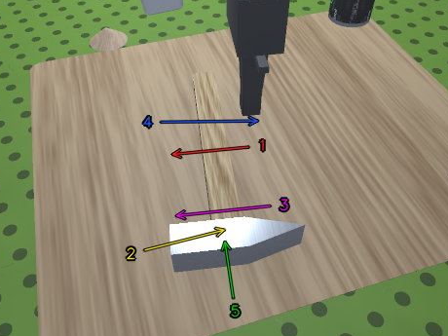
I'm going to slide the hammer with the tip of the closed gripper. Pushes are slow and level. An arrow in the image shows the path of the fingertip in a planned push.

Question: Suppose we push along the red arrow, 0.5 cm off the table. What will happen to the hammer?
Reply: It slides, and turns counterclockwise by about 35° (seen from above).

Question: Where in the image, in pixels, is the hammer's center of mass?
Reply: (223, 229)

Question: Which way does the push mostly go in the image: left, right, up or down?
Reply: left
